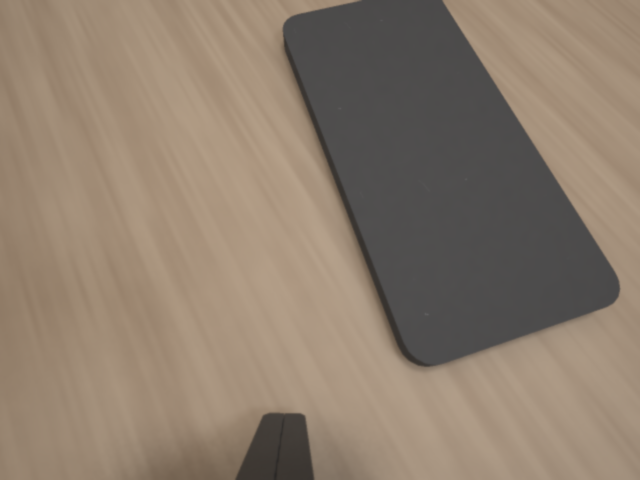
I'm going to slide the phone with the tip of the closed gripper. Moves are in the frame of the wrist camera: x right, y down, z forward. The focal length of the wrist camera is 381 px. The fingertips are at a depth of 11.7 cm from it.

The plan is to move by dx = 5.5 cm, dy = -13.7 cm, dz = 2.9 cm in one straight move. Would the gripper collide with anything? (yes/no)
no

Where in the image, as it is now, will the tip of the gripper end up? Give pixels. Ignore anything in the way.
[436, 24]
